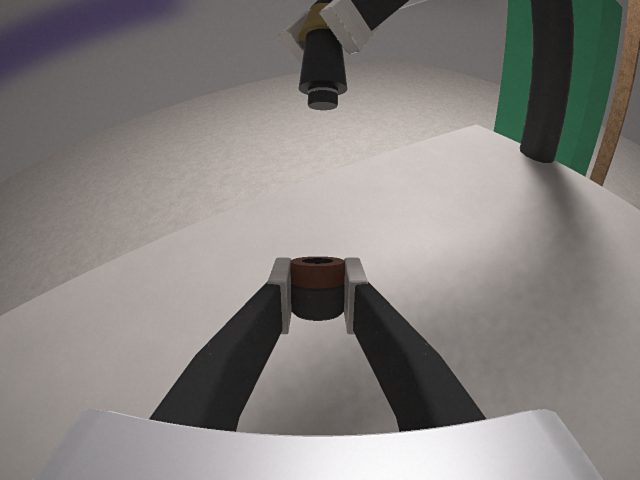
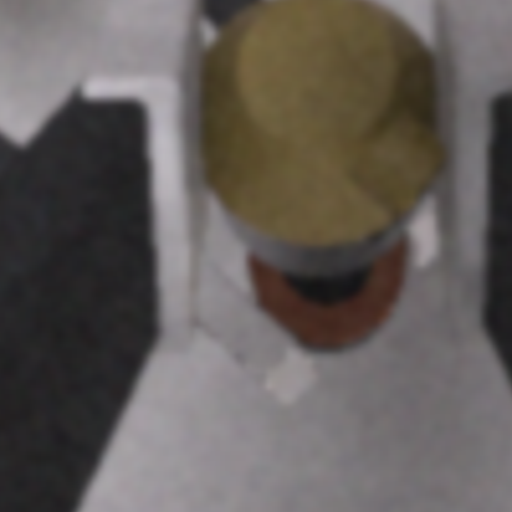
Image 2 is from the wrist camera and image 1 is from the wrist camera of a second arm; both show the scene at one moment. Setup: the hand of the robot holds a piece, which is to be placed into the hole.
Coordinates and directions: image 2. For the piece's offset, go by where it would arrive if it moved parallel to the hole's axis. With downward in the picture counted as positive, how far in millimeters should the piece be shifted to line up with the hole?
-2 mm
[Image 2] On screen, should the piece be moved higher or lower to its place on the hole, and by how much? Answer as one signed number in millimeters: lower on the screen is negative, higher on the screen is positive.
+2 mm
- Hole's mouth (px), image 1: (317, 260)
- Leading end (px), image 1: (322, 106)
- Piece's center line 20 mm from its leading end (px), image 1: (323, 66)
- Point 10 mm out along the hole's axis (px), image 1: (317, 238)
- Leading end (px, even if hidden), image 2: (319, 186)
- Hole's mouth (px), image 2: (327, 260)
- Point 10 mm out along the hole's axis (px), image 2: (327, 249)
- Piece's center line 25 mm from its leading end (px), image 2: (318, 139)
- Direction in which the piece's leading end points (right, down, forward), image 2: [0.05, 0.36, 0.93]
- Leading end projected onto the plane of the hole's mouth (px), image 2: (320, 274)
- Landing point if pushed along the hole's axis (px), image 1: (322, 260)
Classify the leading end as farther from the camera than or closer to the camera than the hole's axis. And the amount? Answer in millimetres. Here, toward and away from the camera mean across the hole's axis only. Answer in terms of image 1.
1 mm farther
